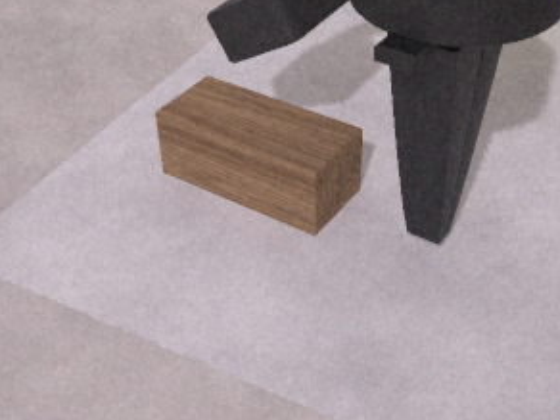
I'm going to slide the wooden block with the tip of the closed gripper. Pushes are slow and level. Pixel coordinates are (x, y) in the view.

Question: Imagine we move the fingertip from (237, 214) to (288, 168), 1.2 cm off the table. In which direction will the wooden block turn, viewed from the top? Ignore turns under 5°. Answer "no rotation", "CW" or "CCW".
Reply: CCW
